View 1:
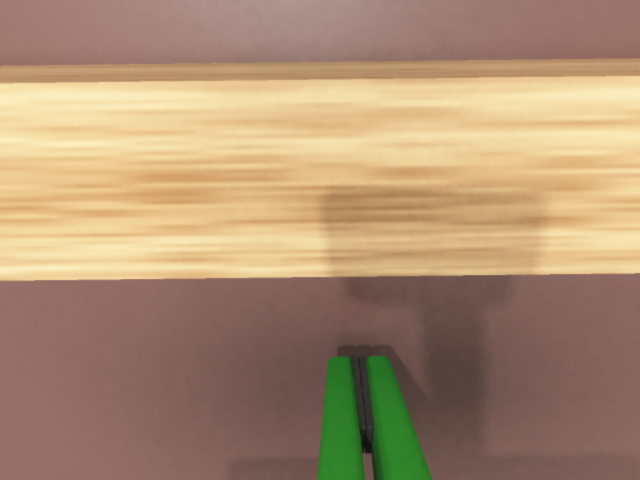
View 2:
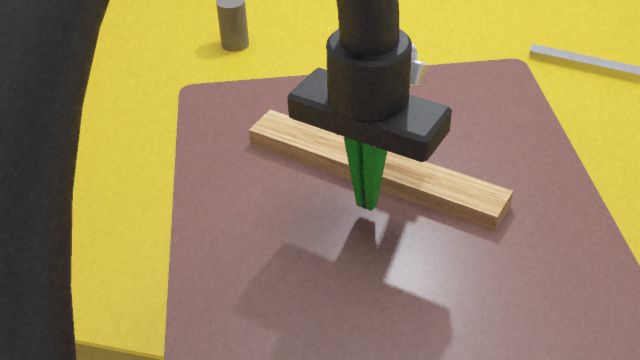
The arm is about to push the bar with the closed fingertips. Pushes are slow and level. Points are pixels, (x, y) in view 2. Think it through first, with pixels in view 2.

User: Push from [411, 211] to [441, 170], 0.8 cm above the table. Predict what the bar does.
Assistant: Center of mass: [373, 166]
Looking along the push, its line passes 6.0 cm right of the center of mass.
Pushing on the right turns it counterclockwise.
Answer: It slides, and turns counterclockwise by about 20° (seen from above).
